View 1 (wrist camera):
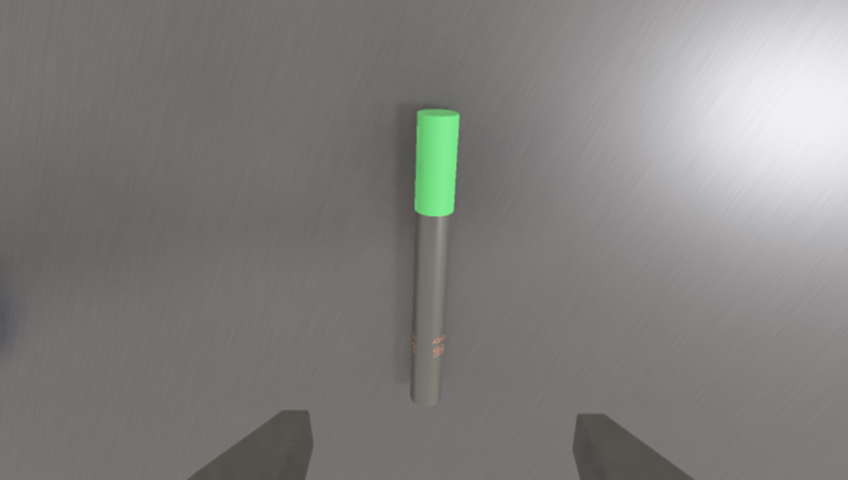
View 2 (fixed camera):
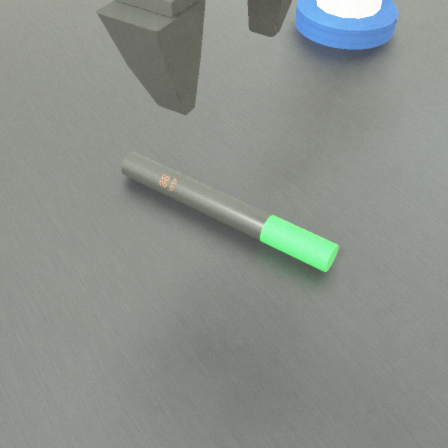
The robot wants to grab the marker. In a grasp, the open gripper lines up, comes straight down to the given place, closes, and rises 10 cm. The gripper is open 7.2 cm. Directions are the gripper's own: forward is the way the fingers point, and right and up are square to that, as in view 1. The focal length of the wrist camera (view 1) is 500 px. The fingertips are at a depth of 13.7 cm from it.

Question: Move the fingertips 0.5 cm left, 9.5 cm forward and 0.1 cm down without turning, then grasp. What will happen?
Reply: It's held firmly, and lifts cleanly.

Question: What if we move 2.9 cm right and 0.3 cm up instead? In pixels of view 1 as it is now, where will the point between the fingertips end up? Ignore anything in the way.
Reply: (549, 422)

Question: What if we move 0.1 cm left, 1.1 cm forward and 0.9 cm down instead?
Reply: (437, 423)

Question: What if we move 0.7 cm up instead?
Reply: (441, 408)

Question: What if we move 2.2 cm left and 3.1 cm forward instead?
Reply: (374, 358)
